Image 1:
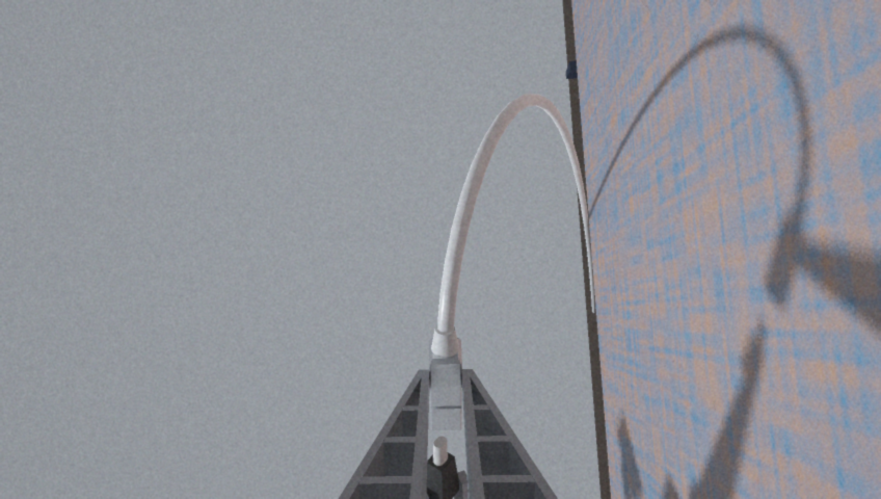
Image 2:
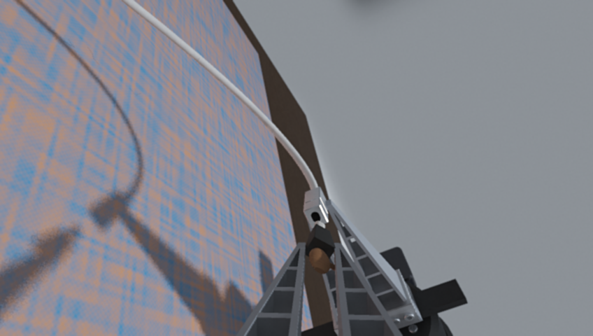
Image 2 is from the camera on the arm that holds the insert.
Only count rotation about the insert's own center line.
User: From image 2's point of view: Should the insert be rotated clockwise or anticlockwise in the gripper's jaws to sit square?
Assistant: Anticlockwise
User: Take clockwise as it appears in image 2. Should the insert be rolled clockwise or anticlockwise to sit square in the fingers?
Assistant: Anticlockwise
